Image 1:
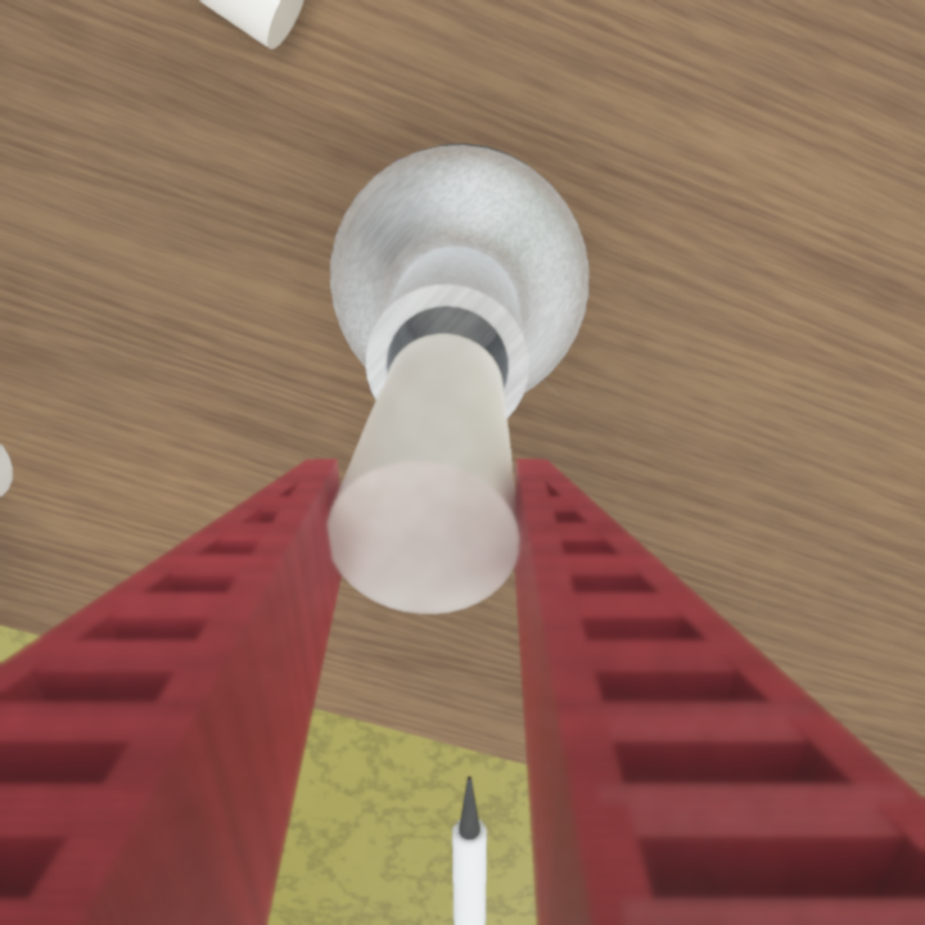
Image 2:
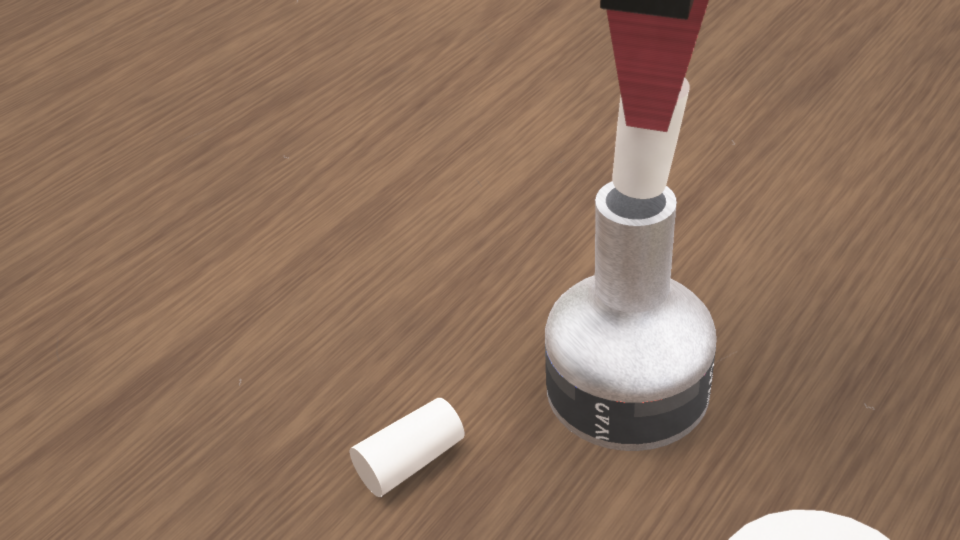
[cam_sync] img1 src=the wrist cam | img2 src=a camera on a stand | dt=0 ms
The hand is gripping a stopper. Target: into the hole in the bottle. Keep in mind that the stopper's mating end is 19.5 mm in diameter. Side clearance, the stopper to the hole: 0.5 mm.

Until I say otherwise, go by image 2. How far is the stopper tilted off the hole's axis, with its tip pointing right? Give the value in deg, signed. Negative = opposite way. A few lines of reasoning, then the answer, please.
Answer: Tip at [639, 181]
20 mm back along its center line: [647, 132]
If it were straight, that would be at [641, 131]
The difference has a component of 6.0 px right
At about 3.17 px/mm, that's 6.0 / 3.17 = 1.9 mm
Its rear end leans asin(1.9 / 20) = 5° that way, so its tip points left
Answer: -5
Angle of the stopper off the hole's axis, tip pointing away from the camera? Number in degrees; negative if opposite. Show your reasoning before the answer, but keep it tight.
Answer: If it were straight, the stopper would be seen about 54° from end-on
It's seen about 52° from end-on
Its rear end leans 54 - 52 = 2° toward the camera, so its tip points away from the camera
Answer: 2
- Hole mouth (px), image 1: [447, 367]
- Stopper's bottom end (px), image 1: [445, 388]
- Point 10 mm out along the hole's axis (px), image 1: [444, 387]
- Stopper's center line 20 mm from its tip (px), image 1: [435, 455]
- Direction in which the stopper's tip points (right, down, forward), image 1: [0.02, -0.53, 0.85]
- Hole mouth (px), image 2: [635, 200]
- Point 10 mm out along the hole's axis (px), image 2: [636, 176]
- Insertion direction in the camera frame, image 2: [0.06, 0.75, 0.66]
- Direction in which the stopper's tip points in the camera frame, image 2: [-0.03, 0.73, 0.69]
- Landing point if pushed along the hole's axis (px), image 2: [638, 201]
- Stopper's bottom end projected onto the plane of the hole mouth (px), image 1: [447, 372]
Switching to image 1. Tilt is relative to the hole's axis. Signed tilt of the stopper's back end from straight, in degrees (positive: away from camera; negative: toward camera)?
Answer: +6°
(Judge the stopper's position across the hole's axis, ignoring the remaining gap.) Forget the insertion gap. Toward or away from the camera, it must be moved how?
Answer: Toward the camera
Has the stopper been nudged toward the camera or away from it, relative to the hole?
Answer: Away from it
